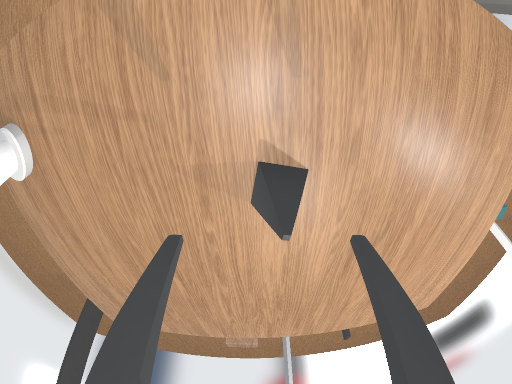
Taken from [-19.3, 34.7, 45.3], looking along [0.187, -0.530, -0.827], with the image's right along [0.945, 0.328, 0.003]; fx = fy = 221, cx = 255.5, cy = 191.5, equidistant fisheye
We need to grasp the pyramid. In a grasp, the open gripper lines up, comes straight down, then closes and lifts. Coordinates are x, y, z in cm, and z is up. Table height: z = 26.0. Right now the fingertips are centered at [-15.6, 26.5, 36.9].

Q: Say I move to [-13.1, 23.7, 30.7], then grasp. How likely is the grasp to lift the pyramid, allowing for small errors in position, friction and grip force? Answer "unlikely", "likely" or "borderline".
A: likely
